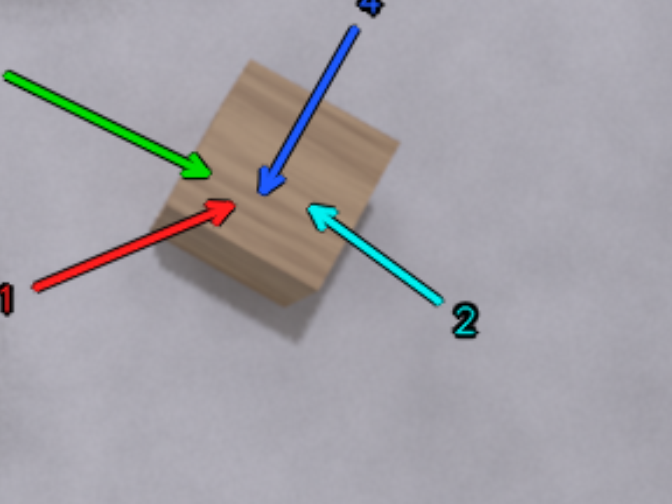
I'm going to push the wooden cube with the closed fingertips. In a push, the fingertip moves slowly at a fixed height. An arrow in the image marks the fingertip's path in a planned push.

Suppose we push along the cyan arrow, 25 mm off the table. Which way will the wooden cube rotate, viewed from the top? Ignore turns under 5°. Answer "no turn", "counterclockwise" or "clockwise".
no turn
